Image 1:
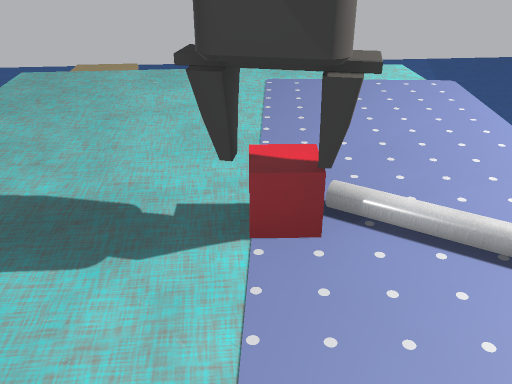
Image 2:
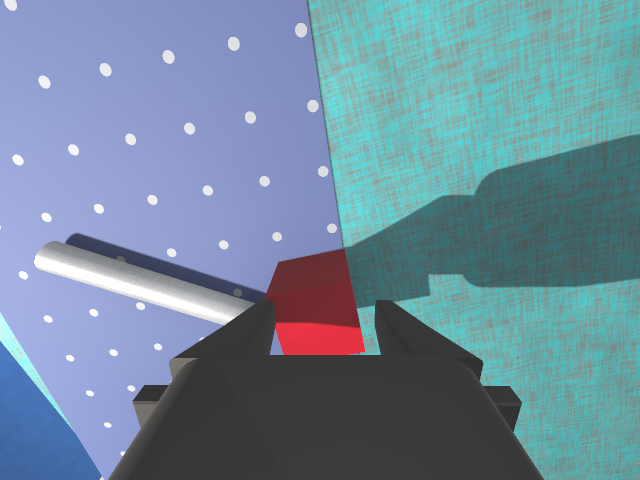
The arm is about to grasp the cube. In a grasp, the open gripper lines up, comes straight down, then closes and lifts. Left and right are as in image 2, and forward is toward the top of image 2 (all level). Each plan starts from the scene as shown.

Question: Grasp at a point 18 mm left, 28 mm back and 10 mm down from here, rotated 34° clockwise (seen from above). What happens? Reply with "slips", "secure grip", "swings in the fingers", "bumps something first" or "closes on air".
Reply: slips

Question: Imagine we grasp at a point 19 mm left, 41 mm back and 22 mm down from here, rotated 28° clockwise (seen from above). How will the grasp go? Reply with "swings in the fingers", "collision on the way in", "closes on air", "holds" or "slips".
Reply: slips
